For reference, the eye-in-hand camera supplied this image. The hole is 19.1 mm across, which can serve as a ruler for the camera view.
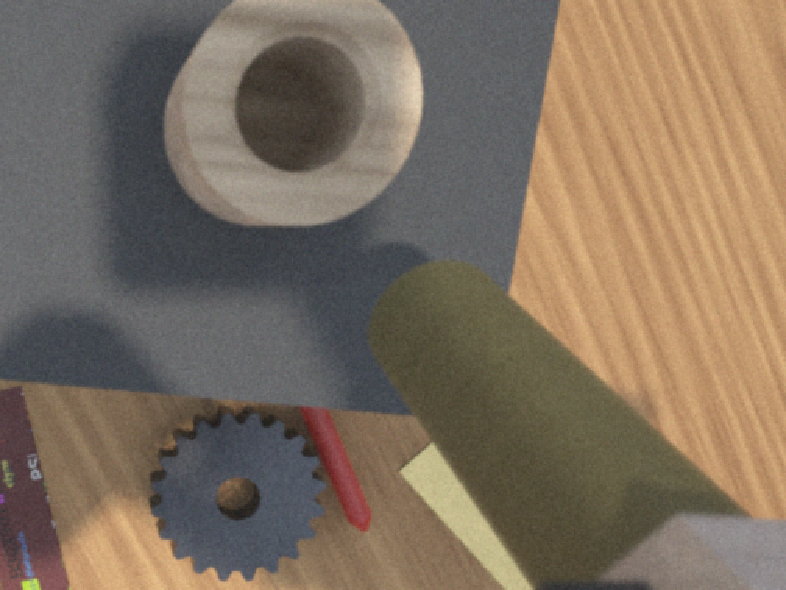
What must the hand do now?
Tilt the held shaft's tail end 19° up in the image, pivoting on its leading end. Move the held shaft 31.0 mm up in the image and 16.0 mm toward the camera. Then push it straight in.
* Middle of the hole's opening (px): (302,103)
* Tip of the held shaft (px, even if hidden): (429,316)
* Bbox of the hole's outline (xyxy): [237, 34, 368, 171]
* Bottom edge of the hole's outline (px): (303,171)
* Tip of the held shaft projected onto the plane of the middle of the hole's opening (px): (410,311)
